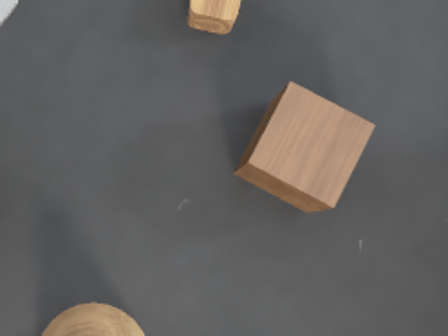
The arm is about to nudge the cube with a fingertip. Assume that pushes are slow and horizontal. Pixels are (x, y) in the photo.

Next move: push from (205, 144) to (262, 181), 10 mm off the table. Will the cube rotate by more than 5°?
Yes
